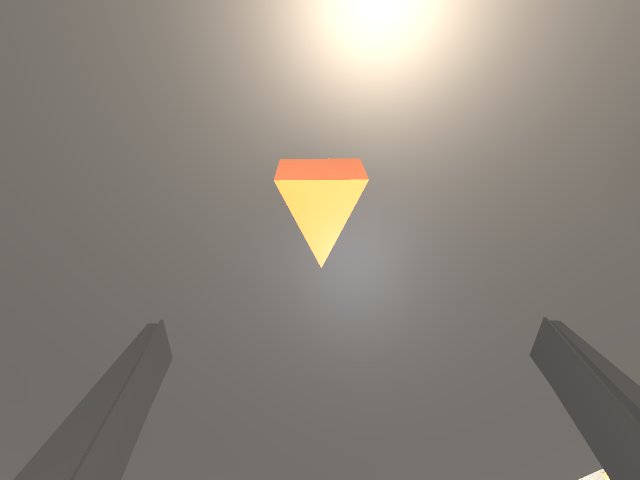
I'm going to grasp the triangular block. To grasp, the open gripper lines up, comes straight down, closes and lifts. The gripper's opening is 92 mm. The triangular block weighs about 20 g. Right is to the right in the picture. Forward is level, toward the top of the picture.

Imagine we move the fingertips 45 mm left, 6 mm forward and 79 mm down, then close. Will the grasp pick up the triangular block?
No

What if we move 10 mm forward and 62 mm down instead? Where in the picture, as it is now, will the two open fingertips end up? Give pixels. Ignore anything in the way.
(219, 206) and (457, 205)

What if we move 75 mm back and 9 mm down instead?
(216, 477) and (466, 473)
